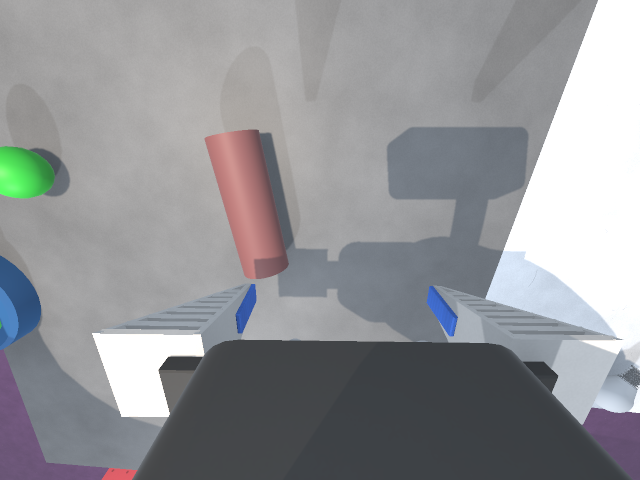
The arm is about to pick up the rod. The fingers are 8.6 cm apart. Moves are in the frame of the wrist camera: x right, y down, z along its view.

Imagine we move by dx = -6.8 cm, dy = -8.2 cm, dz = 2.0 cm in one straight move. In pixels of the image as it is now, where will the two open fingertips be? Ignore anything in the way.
[147, 144] and [295, 145]

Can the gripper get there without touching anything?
Yes

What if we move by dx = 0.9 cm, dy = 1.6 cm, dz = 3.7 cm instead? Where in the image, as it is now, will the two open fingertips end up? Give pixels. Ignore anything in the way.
[284, 305] and [417, 306]

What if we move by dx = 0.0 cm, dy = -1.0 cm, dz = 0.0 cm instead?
[256, 272] and [427, 274]
